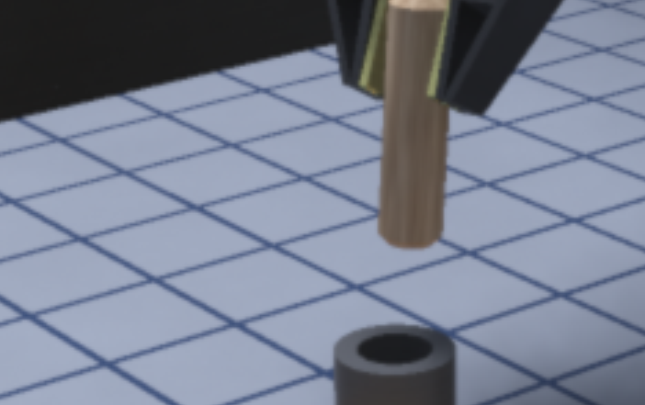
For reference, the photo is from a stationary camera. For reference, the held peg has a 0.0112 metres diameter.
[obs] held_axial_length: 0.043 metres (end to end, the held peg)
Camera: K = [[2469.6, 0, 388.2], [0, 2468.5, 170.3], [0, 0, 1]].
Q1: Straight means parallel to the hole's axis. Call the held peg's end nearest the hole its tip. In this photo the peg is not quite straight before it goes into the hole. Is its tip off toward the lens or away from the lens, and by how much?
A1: Toward the lens, 4°
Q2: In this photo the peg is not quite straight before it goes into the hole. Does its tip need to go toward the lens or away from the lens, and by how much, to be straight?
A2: Away from the lens, 4°
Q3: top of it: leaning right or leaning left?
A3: right
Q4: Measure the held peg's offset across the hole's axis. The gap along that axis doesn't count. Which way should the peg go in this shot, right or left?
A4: It should go left.
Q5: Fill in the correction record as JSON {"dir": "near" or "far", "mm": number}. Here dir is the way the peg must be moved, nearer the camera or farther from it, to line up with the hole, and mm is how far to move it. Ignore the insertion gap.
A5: {"dir": "near", "mm": 5}
